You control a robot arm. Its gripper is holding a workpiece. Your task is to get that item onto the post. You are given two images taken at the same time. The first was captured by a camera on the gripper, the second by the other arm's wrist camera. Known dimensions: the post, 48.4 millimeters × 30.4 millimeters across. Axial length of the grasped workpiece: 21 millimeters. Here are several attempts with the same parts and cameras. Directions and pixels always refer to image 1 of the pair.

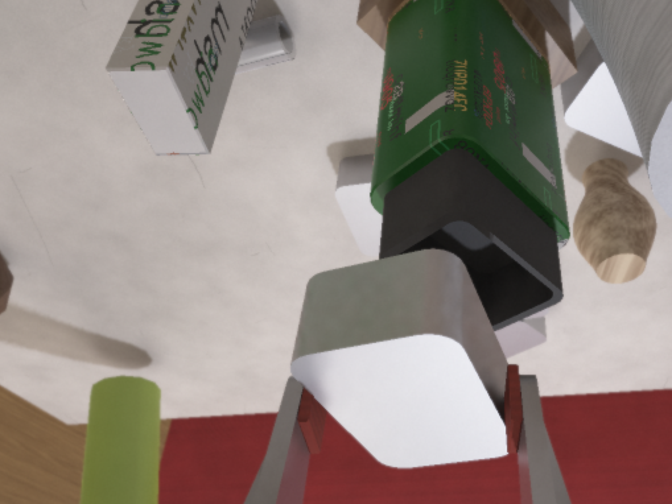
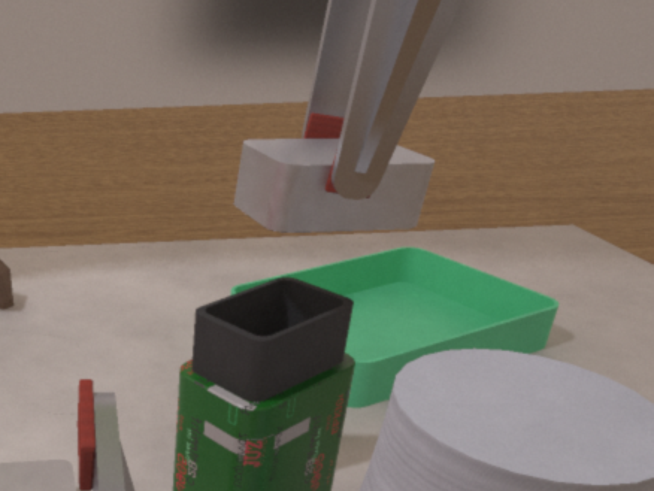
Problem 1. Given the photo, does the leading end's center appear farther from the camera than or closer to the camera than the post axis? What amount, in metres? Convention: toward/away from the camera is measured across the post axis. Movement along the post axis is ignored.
Closer, 0.0141 m
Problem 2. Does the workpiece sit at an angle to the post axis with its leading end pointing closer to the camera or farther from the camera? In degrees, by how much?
Farther, 4°
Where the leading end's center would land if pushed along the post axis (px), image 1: (422, 245)

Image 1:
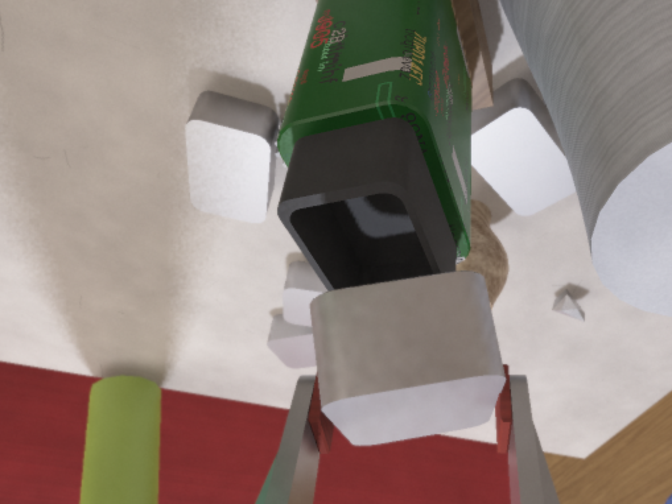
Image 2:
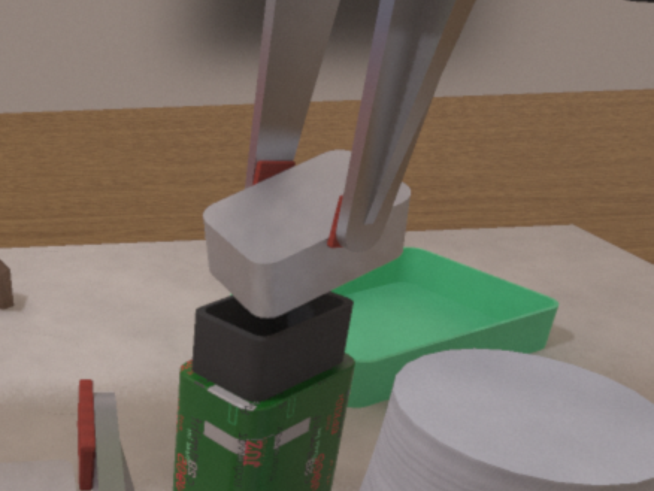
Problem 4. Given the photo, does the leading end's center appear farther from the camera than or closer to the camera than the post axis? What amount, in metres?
Closer, 0.0028 m
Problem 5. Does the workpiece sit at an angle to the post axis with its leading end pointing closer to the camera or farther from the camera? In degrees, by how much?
Closer, 15°
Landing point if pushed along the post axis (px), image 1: (409, 262)
